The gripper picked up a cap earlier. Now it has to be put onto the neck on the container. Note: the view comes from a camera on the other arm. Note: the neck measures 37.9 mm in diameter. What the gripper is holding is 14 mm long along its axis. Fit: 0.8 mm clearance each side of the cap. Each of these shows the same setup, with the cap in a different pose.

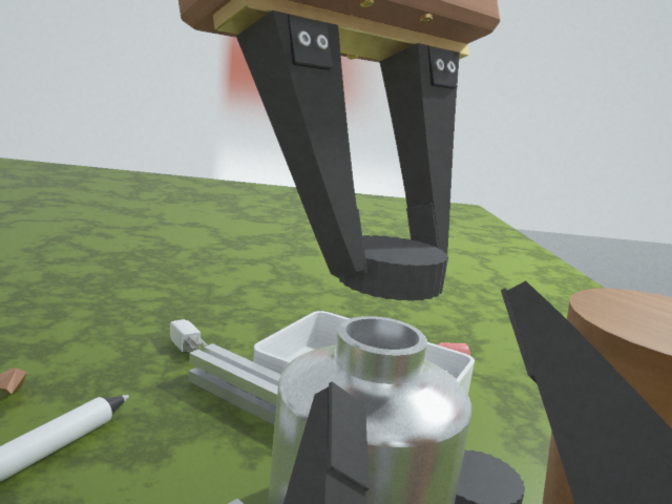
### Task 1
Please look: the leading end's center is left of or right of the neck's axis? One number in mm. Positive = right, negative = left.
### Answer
0.0
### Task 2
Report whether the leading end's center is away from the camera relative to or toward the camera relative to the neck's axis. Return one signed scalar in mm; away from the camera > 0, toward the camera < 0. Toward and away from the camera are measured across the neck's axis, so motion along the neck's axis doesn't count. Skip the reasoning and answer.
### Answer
0.0
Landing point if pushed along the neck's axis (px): [382, 333]
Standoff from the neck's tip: 22.8 mm

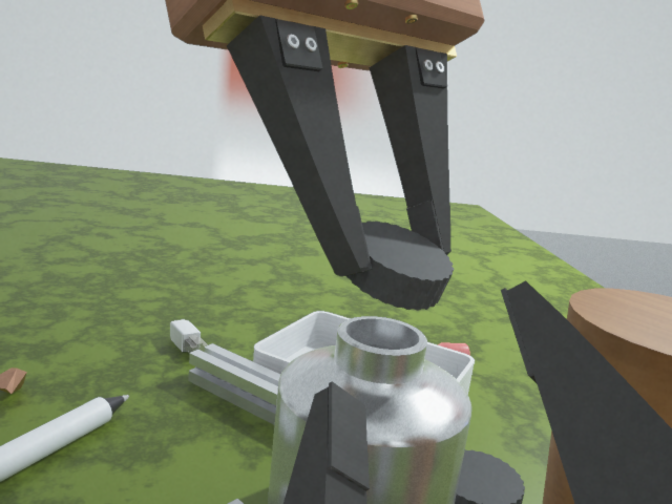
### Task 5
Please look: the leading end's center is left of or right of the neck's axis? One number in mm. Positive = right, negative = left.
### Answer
-0.1
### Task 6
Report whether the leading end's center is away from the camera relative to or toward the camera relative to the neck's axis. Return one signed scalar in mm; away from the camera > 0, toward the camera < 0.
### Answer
-0.1
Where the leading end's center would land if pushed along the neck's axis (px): [382, 333]
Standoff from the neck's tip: 24.8 mm

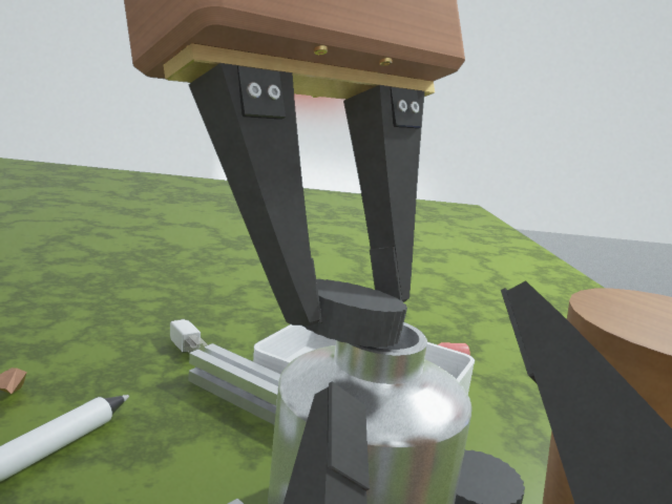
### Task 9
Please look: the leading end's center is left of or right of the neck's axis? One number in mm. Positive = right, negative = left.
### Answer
-14.8
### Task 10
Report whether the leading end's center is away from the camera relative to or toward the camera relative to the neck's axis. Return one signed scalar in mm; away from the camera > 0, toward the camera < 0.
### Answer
-9.5
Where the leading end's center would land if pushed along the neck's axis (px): [345, 337]
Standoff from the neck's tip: 4.3 mm

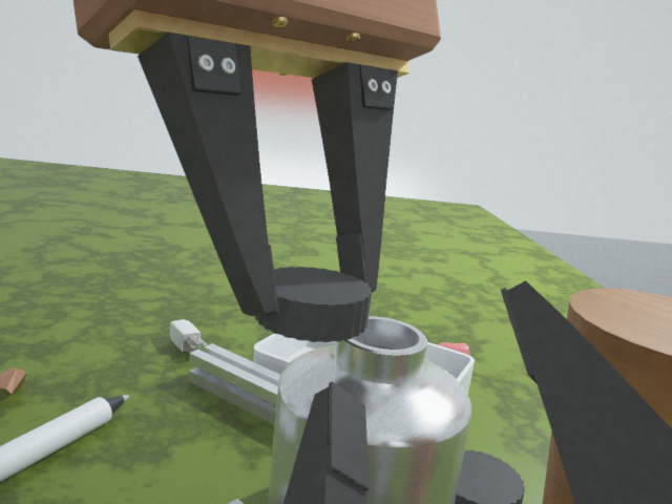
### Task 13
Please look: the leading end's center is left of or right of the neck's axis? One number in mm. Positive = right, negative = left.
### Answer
-29.1
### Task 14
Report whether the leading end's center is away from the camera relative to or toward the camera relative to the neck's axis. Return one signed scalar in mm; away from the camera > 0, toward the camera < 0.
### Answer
-19.2
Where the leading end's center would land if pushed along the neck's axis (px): [308, 343]
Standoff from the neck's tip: 10.4 mm

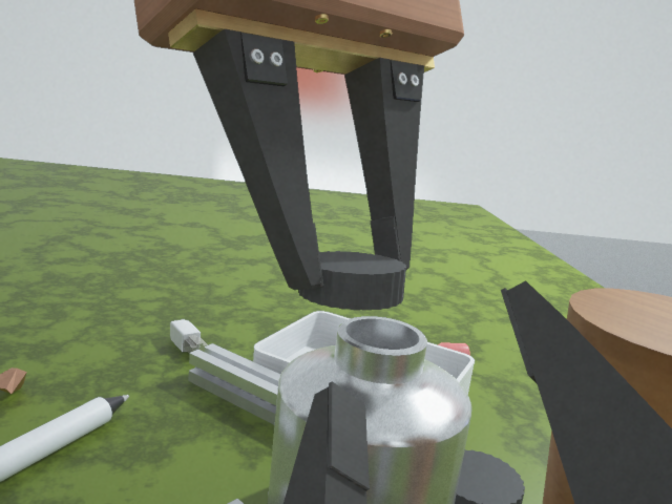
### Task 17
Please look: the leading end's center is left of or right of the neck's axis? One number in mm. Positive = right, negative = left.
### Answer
-15.2
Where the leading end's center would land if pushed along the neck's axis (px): [346, 329]
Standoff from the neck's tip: 15.5 mm

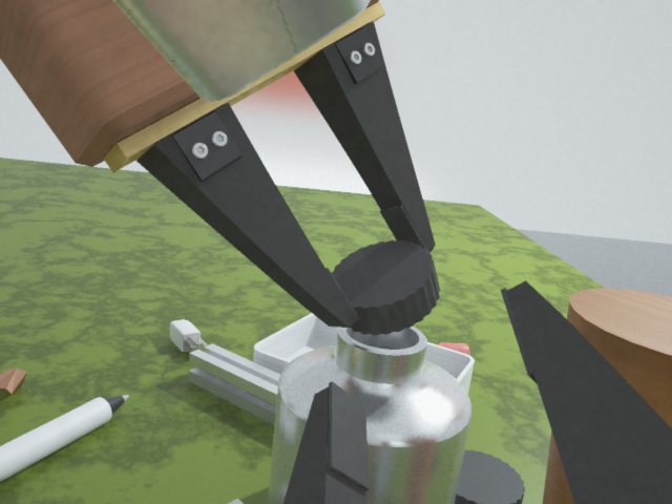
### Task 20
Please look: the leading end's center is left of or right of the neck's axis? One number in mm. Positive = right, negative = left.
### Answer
0.2
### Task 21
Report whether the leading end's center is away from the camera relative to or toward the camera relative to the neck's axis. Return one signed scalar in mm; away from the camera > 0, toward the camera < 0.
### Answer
-0.1
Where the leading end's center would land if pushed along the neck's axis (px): [382, 333]
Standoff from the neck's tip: 15.7 mm

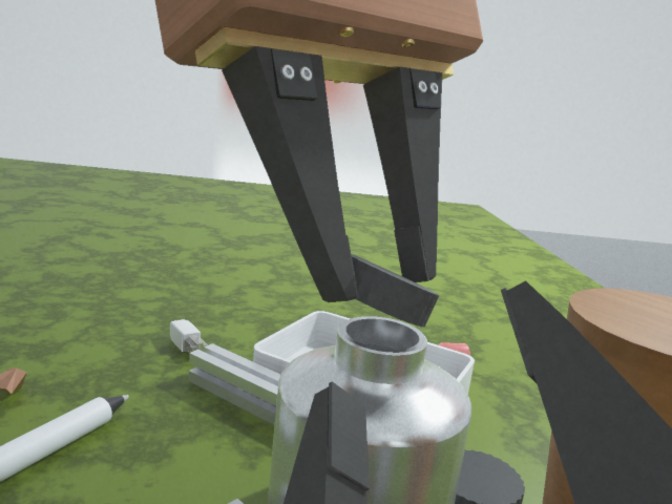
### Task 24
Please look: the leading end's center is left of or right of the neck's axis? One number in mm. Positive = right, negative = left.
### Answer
-4.0
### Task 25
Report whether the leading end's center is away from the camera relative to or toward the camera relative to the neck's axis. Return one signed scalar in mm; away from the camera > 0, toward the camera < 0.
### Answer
-2.0
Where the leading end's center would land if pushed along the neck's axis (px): [372, 333]
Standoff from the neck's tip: 13.3 mm

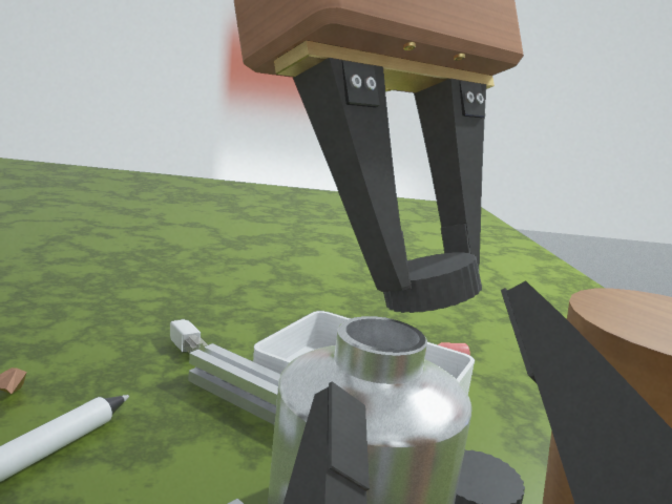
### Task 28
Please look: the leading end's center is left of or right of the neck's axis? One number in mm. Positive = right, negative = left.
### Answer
19.2
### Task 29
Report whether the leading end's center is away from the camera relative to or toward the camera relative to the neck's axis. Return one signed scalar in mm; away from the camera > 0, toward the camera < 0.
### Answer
23.8
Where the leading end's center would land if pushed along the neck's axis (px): [429, 320]
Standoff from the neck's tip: 12.0 mm
